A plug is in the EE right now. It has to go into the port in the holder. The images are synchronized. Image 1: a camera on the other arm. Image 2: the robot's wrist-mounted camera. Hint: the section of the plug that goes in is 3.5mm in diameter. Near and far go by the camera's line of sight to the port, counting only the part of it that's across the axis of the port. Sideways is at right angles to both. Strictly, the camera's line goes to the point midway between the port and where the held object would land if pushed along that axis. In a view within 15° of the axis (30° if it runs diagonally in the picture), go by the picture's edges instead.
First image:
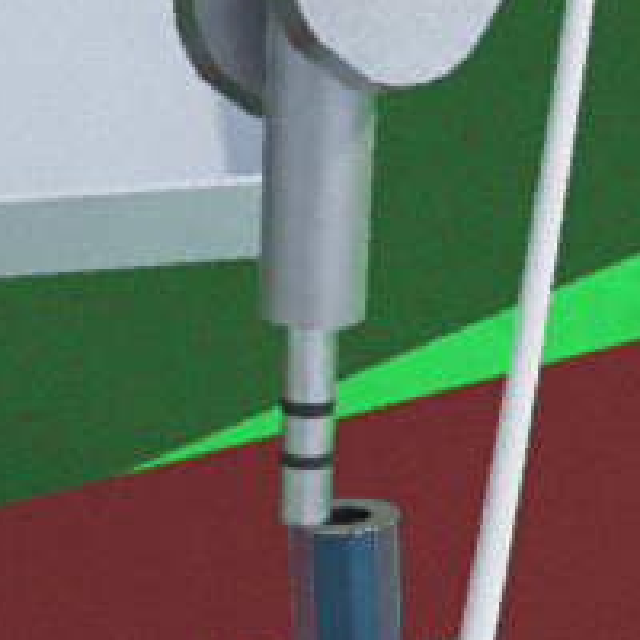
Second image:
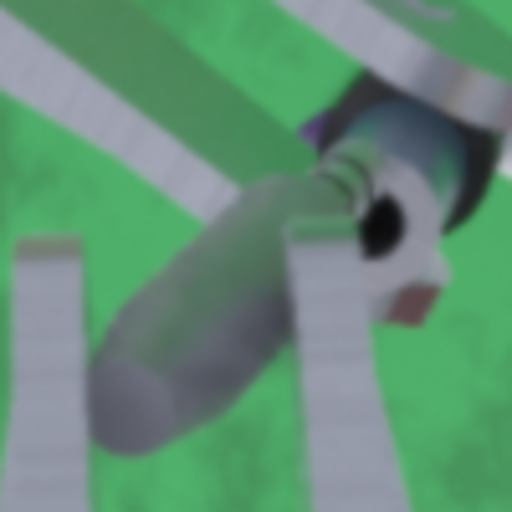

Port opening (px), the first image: (341, 516)
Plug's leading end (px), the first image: (302, 521)
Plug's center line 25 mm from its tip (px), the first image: (318, 133)
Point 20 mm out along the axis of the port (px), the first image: (328, 210)
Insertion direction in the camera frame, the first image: [0.05, 0.91, 0.41]
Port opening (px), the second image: (367, 223)
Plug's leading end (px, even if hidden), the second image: (360, 167)
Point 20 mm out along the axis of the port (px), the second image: (310, 322)
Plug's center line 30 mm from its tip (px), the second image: (195, 337)
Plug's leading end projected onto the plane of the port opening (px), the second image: (361, 166)
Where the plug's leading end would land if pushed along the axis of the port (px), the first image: (303, 525)

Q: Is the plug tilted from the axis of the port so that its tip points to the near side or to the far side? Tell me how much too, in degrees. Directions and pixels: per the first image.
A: Far side, 4.6°

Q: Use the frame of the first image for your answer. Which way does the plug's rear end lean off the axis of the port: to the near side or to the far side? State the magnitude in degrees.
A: Near side, 4.6°

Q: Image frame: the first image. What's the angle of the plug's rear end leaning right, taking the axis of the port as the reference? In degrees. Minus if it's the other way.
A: 5.0

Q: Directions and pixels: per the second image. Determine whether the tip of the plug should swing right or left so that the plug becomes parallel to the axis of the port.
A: Left

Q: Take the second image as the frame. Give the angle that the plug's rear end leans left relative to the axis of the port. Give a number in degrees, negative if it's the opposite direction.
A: 4.3

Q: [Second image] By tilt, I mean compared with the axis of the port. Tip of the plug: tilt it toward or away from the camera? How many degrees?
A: Away, 5.2°
